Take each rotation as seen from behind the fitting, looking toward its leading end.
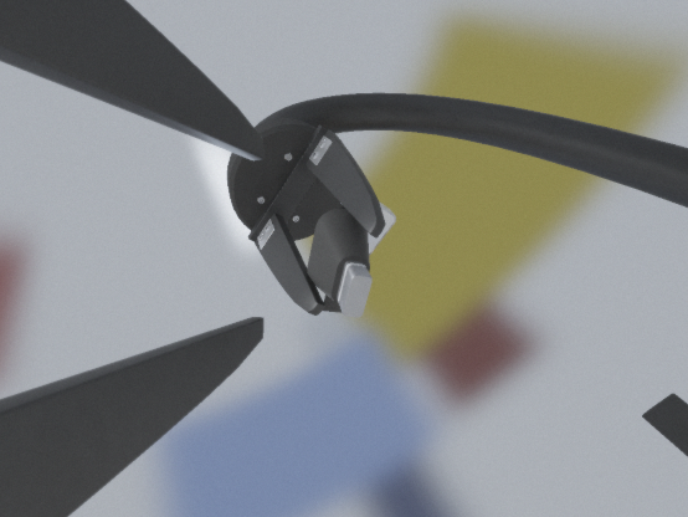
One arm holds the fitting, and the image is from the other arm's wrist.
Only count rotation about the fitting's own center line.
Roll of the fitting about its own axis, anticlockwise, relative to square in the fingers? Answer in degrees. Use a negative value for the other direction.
-23
